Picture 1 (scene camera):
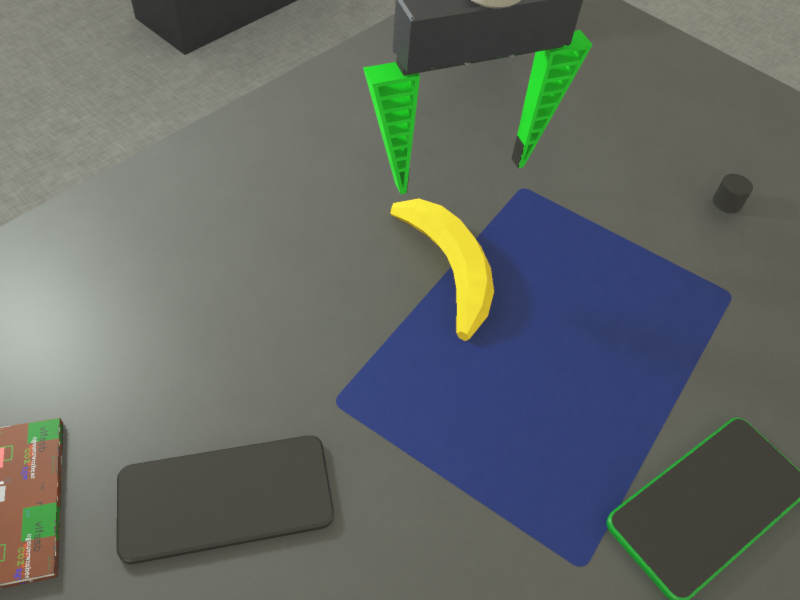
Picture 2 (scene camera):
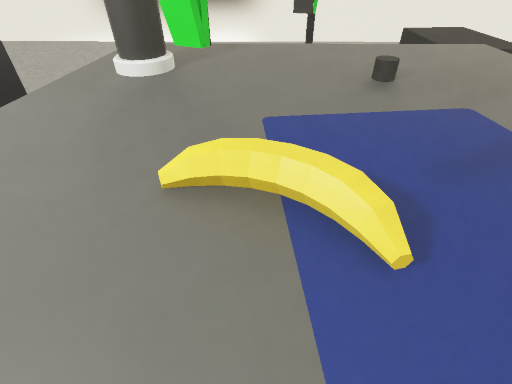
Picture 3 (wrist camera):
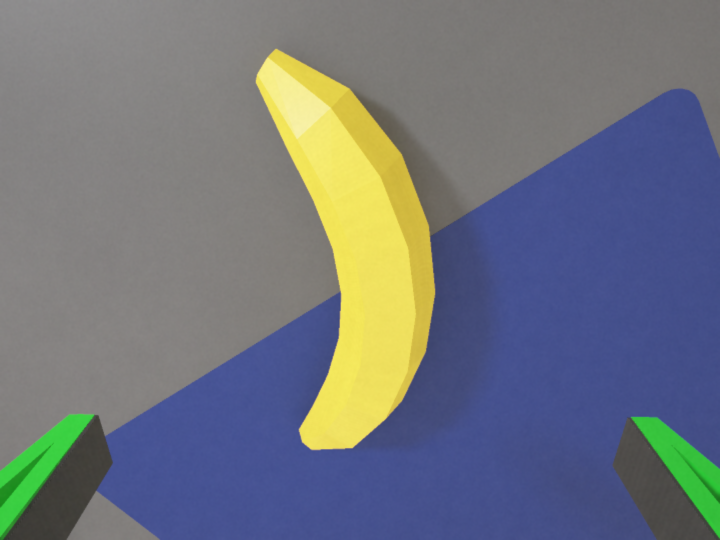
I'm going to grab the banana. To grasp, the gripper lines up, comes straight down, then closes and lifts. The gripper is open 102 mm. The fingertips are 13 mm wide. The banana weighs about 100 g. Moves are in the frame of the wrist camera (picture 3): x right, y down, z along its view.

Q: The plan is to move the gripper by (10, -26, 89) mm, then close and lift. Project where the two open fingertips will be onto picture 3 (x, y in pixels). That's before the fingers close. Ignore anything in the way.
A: (255, 288) and (517, 289)

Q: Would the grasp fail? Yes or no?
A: No

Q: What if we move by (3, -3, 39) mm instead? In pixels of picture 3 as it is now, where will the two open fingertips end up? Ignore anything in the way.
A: (191, 378) and (551, 380)

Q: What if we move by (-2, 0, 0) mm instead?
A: (95, 439) and (607, 441)

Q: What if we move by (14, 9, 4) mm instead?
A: (183, 476) and (676, 478)
